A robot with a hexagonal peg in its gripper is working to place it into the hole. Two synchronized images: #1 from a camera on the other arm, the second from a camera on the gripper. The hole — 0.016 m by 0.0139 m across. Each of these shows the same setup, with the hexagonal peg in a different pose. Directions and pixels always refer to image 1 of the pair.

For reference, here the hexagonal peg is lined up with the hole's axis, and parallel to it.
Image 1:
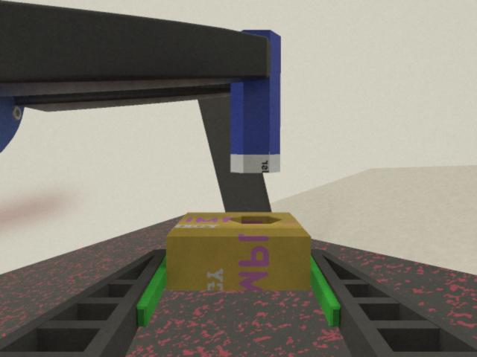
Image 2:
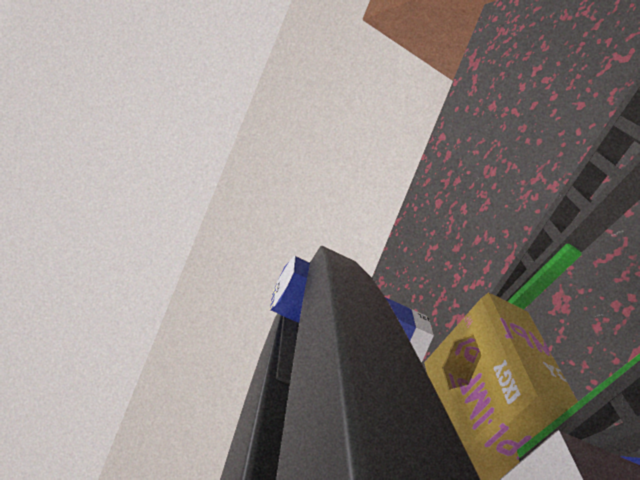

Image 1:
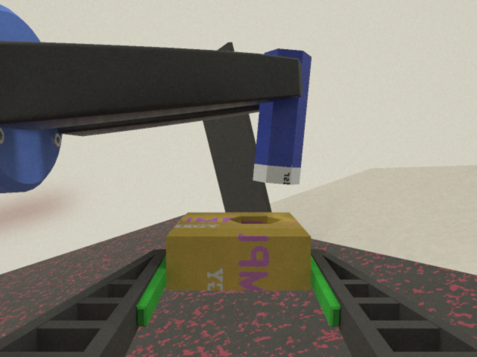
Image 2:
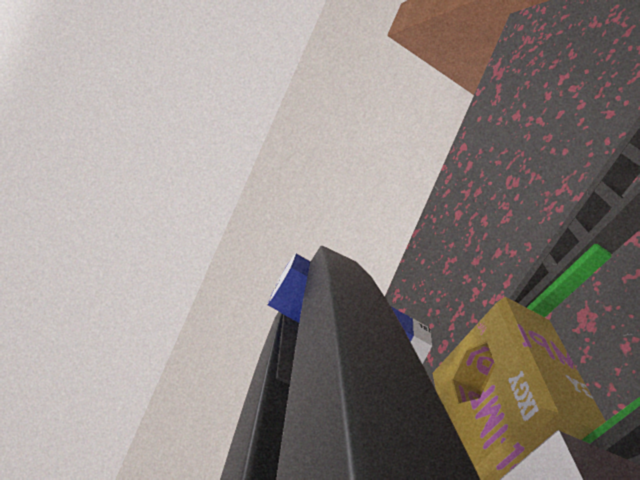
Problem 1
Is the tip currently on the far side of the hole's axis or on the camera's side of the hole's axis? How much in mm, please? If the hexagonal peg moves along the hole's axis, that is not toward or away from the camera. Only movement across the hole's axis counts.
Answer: Far side, 7.0 mm

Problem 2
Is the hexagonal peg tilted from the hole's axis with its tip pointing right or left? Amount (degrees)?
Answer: Left, 5°

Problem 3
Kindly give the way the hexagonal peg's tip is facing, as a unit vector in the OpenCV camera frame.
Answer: [-0.09, 0.99, 0.07]

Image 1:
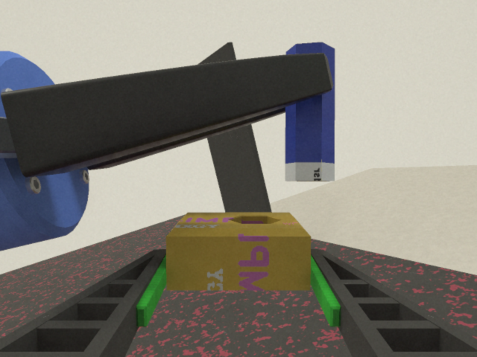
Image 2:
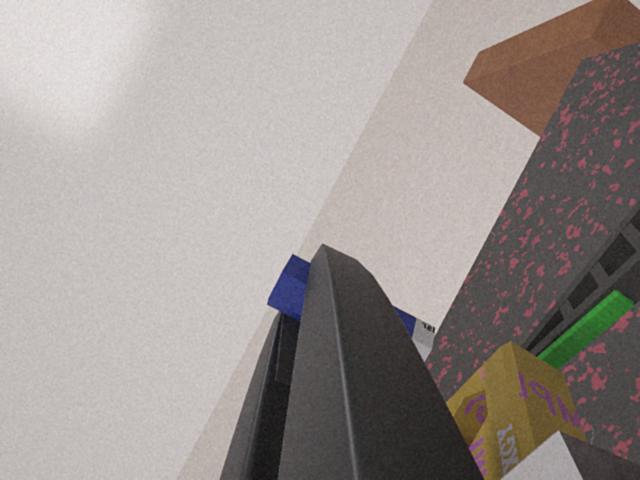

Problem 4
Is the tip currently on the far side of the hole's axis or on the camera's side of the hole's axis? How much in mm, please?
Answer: Far side, 2.6 mm

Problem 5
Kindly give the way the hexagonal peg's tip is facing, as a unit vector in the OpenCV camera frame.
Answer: [-0.01, 1.00, -0.02]

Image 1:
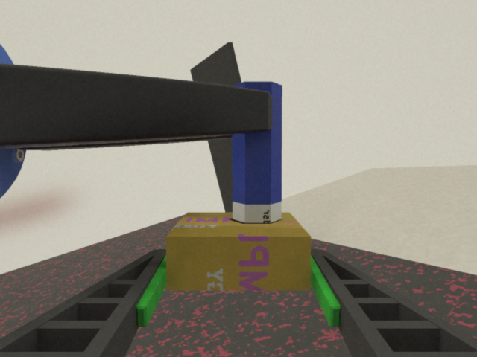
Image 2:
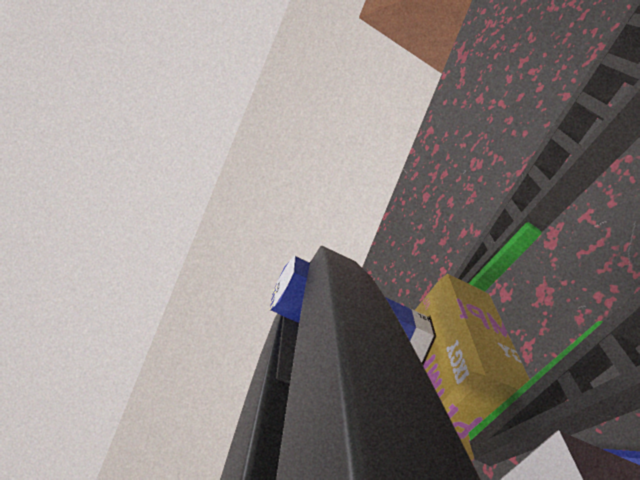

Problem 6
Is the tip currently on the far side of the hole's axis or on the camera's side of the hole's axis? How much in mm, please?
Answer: Camera's side, 0.1 mm

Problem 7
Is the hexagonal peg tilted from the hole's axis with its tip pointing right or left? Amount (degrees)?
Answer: 0°

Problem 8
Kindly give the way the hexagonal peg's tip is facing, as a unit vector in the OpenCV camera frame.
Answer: [0.00, 1.00, 0.07]
